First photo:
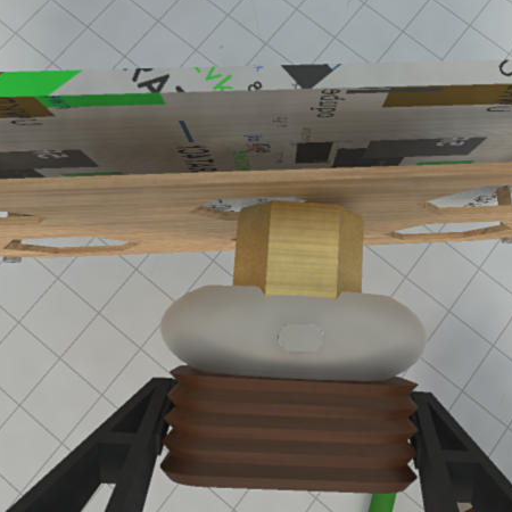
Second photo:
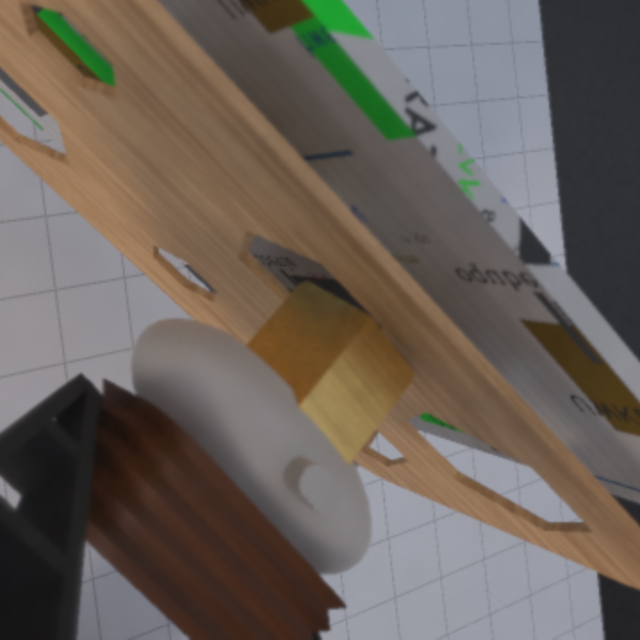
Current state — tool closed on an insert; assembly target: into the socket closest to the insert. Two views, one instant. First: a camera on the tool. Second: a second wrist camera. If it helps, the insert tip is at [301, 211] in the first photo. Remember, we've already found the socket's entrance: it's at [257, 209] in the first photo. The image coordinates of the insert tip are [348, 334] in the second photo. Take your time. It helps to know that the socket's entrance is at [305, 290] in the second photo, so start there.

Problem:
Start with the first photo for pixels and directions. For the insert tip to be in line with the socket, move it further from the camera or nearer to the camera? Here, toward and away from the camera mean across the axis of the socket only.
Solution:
Further

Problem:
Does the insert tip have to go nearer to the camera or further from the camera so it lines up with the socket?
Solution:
Further

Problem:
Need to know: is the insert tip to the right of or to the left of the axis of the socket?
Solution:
Right

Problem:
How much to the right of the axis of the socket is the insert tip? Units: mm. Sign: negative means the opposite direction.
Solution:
10

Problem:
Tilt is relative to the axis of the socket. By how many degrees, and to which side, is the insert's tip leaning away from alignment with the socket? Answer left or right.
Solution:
6 degrees, right

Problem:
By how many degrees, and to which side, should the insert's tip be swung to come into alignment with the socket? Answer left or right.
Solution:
6 degrees, left
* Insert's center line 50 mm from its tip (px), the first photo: [288, 448]
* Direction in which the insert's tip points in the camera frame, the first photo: [0.05, -0.97, 0.24]
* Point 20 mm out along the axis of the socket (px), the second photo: [241, 380]
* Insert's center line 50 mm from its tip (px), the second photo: [160, 565]
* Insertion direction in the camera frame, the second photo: [0.59, -0.74, 0.31]
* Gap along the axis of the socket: 1 mm
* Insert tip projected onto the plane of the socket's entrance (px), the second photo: [353, 328]
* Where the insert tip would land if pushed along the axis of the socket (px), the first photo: [301, 205]

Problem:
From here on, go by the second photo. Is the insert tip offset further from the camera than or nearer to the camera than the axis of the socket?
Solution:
Further

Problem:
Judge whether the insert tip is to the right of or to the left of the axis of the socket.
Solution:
Right

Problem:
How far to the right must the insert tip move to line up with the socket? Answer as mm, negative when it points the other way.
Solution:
-11
